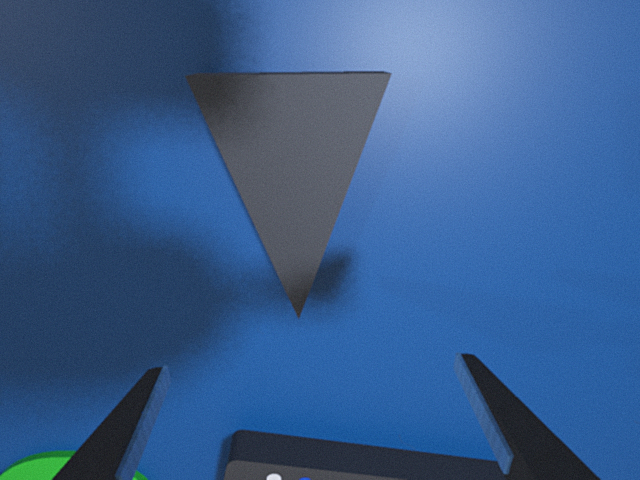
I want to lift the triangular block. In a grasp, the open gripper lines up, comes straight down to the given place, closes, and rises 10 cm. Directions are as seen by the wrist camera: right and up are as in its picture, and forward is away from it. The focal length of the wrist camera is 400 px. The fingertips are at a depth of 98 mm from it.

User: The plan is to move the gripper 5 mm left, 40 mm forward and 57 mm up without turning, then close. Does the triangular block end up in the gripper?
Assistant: Yes.
